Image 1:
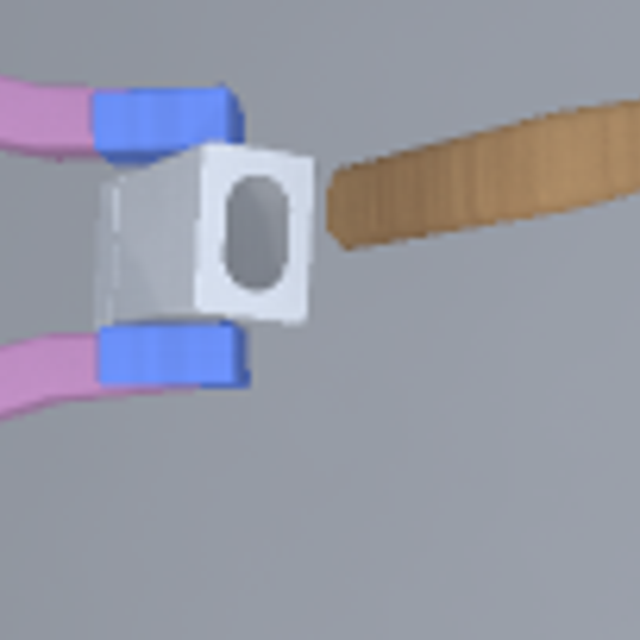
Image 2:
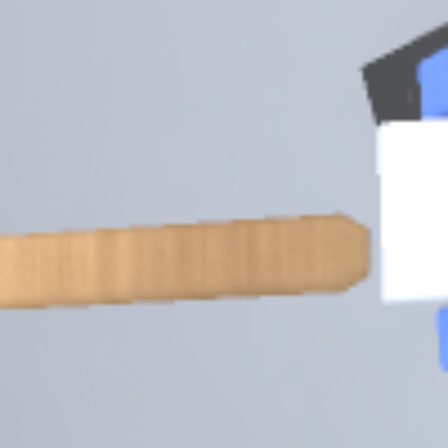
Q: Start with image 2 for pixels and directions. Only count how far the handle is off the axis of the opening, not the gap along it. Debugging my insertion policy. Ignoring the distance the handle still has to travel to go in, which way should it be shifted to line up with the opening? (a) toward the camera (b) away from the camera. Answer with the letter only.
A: a

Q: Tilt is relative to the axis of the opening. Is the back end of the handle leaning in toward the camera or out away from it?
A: away

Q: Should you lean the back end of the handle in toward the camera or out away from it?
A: toward

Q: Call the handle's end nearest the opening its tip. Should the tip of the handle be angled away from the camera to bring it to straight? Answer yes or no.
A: yes

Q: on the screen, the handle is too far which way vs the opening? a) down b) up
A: a
